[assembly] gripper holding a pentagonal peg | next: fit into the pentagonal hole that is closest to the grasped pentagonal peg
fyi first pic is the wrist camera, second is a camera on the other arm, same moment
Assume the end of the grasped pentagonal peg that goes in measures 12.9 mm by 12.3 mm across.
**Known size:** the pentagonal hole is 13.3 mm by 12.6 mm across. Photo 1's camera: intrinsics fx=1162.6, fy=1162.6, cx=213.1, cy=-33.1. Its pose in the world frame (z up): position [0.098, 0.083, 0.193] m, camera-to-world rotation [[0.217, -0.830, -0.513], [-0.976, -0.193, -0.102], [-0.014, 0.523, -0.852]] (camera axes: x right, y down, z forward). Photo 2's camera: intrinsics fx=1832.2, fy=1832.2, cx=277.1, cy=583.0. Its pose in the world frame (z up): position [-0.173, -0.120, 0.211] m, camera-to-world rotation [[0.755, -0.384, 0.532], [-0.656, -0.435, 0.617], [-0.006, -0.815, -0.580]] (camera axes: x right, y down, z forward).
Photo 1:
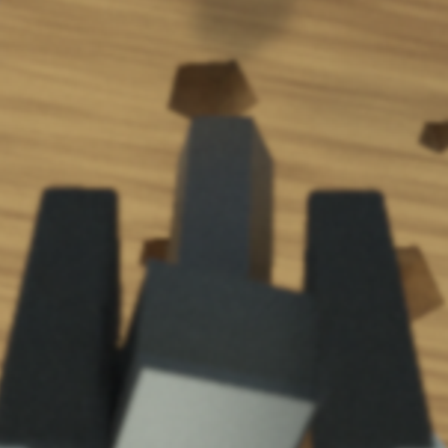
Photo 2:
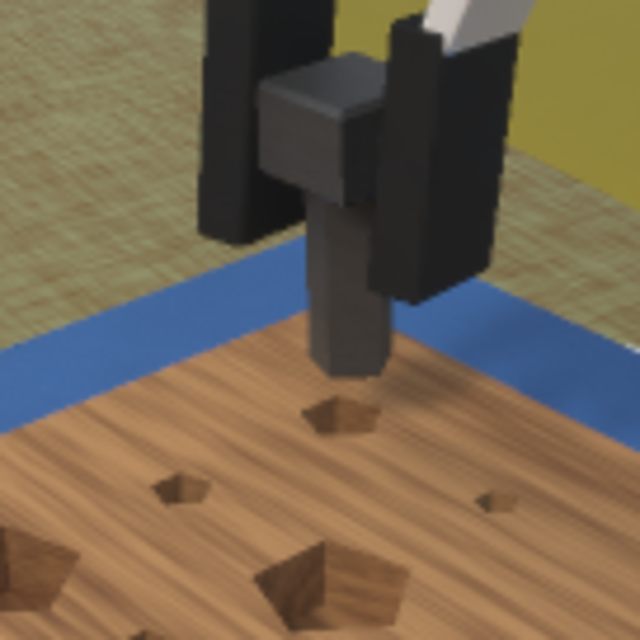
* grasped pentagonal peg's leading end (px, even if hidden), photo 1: (224, 145)
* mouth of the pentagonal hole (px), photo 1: (211, 94)
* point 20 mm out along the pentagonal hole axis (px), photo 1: (208, 192)
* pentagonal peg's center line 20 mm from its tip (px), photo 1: (218, 257)
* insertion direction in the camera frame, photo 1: [0.01, -0.52, 0.85]
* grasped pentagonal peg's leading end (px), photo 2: (351, 362)
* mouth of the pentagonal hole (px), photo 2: (342, 416)
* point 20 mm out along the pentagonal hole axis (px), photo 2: (344, 302)
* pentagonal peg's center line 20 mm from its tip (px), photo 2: (350, 242)
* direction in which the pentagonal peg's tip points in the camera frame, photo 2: [0.03, 0.82, 0.57]
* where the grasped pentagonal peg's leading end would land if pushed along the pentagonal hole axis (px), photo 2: (350, 421)
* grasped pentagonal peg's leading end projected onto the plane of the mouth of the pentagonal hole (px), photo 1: (224, 97)
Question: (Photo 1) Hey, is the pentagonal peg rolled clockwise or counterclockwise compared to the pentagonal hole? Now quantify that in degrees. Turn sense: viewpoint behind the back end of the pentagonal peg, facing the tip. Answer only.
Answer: clockwise, 2°
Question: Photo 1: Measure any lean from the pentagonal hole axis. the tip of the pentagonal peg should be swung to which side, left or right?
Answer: left
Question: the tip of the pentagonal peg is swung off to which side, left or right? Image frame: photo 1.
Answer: right
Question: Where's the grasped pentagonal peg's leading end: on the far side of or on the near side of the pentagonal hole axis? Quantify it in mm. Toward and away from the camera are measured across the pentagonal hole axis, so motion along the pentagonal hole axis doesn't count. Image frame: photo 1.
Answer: far side, 0.5 mm
